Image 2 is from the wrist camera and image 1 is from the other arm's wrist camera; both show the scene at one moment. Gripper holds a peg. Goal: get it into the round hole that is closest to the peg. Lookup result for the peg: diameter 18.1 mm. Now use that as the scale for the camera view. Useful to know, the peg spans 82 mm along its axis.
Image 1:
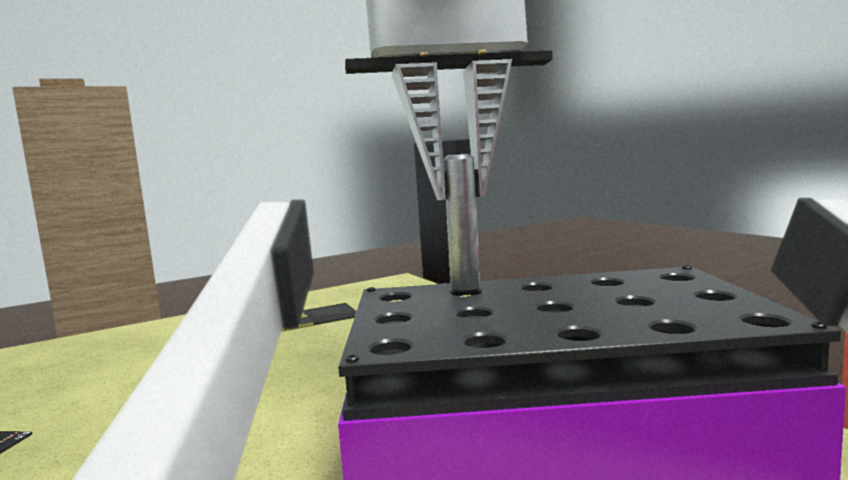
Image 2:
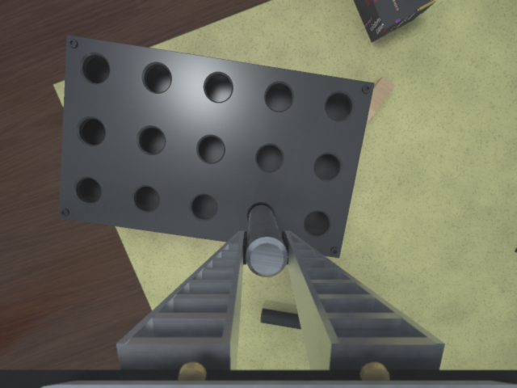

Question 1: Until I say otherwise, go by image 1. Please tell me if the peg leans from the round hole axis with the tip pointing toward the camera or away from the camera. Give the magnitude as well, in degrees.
0°
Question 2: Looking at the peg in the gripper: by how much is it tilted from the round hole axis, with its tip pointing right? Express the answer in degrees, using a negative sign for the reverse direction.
0
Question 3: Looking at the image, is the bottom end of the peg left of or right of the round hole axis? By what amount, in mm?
0 mm
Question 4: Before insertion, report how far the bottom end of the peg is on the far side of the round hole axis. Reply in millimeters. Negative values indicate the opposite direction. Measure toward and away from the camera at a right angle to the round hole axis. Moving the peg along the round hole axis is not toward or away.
0
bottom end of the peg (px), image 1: [465, 289]
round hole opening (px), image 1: [466, 291]
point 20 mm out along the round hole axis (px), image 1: [464, 259]
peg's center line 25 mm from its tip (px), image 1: [463, 249]
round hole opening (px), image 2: [260, 215]
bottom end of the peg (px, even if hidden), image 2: [261, 216]
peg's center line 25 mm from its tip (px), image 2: [262, 224]
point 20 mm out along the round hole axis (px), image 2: [261, 222]
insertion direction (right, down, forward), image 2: [0.00, -0.13, 0.99]
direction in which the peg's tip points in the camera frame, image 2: [0.00, -0.13, 0.99]
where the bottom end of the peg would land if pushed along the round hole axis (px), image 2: [261, 216]
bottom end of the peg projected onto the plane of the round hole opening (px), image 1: [465, 291]
